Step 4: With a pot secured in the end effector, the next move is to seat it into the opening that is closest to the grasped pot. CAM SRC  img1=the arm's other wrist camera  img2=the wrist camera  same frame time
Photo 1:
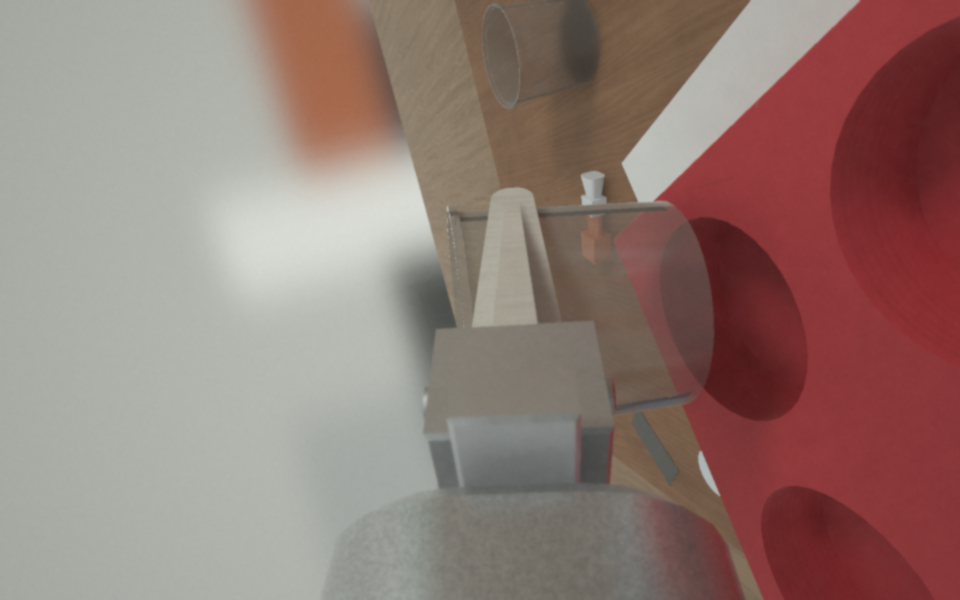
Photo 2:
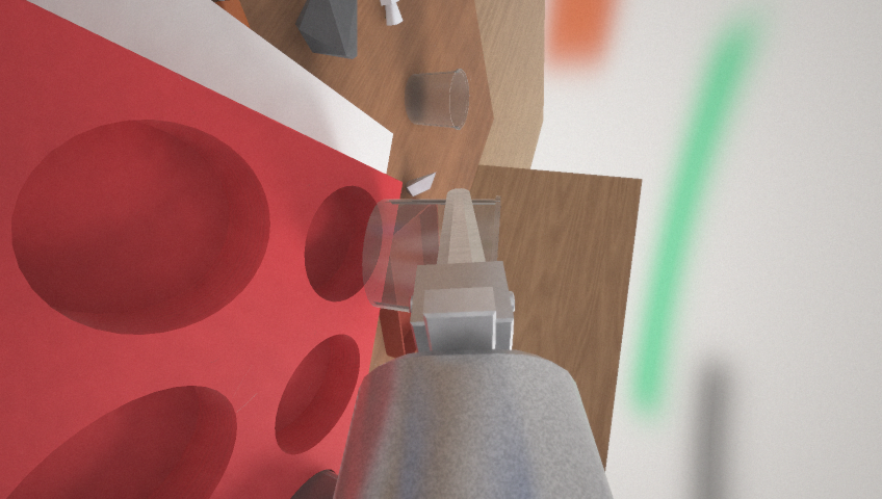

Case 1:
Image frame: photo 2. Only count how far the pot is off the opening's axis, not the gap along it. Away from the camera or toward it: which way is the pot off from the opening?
away

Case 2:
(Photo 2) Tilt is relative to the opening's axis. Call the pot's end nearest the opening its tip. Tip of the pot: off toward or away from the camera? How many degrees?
Toward, 12.1°

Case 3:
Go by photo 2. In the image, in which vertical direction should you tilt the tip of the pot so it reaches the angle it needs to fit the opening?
Up

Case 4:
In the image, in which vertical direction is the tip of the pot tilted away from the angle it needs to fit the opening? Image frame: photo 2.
Down
